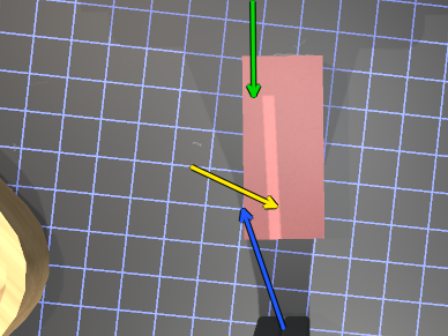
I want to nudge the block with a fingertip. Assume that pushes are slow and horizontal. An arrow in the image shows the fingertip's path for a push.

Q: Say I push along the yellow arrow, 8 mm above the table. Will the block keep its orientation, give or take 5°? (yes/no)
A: no

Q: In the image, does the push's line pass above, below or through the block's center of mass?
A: Below it

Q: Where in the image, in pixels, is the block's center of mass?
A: (285, 144)

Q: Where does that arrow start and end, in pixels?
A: From (192, 167) to (275, 206)
